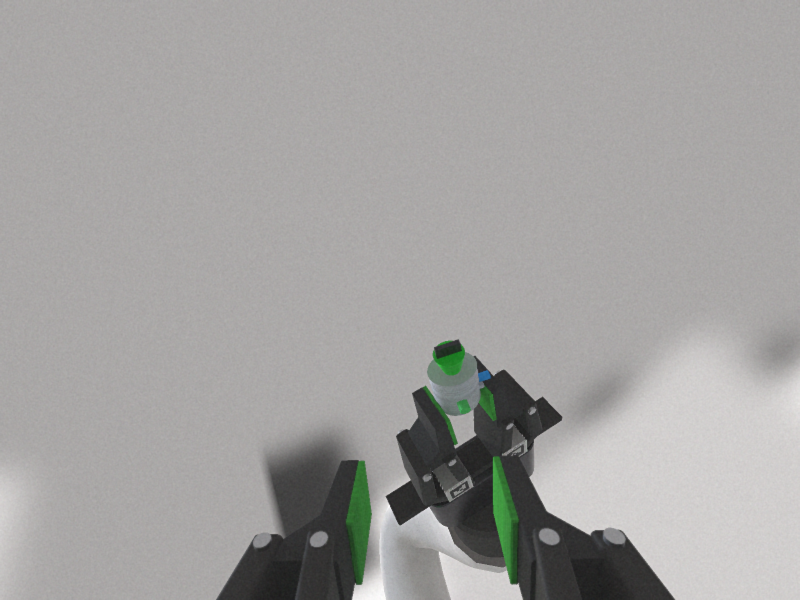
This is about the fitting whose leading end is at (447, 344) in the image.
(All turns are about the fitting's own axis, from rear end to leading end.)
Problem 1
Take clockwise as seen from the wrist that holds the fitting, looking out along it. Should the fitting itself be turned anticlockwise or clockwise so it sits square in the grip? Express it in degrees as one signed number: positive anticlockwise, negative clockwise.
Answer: -14
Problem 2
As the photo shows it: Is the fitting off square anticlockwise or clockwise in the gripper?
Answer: Clockwise
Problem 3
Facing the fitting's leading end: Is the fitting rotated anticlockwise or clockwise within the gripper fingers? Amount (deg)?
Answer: 14° clockwise
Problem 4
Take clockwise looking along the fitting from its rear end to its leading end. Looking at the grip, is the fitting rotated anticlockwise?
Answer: Yes
